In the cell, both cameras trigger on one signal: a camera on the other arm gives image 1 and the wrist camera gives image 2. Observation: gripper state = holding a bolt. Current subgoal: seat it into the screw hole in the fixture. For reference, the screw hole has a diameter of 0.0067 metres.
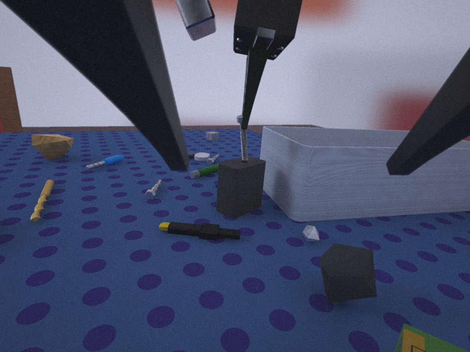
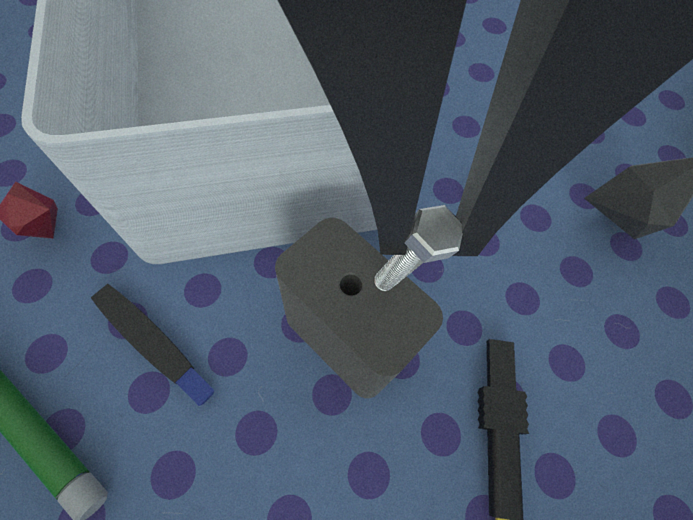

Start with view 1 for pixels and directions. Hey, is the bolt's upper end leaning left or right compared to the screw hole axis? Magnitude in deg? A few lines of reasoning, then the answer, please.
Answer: Leading end at [245, 159]
30 mm back along its center line: [243, 129]
If it were straight, that would be at [247, 128]
The difference has a component of 4.4 px left
At about 1.07 px/mm, that's 4.4 / 1.07 = 4.1 mm
Its upper end leans asin(4.1 / 30) = 8° that way, so its leading end points right
So: 8 deg left
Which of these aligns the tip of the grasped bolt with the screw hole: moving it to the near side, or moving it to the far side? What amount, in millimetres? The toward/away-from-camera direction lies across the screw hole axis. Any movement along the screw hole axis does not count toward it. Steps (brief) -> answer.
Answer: View 1: leading end at [245, 159], screw hole at [244, 161]
View 2: leading end at [384, 281], screw hole at [351, 284]
Let g be the gap along the axis, d the offset away from view 1's camera, and s the offset to the right in view 1
s ≈ 0.2 mm
In view 1 it looks 2.2 mm out along the axis: 0.96 g + 0.27 d = 2.2
In view 2 it looks 9.0 mm across the axis (right is positive): -1.0 d - 0.09 s = 9.0
Solving: g = 4.8 mm, d = -9.0 mm
So: 9.0 mm to the far side
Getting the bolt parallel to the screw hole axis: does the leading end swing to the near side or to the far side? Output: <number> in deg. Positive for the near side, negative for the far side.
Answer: 7
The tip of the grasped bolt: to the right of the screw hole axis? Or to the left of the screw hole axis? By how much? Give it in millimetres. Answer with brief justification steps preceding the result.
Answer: Leading end at [245, 159], screw hole at [244, 161]
Gap along the axis ≈ 4.8 mm
Pushed straight in, it lands at [244, 164]
Its miss has a component of 0.2 px right
Scale that way ≈ 1.01 px/mm
Offset = 0.2 / 1.01 = 0.2 mm
So: 0.2 mm right
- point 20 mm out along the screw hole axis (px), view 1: [246, 142]
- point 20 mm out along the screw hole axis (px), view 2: [356, 255]
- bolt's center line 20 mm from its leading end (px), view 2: [404, 261]
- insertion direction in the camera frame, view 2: [-0.06, 0.42, 0.91]
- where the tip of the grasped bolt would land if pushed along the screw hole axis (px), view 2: [381, 287]
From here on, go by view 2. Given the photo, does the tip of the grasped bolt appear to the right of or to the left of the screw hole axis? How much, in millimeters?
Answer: 8.9 mm right
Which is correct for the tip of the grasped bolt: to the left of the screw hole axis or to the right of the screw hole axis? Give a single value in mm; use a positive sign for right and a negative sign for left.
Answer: 8.9
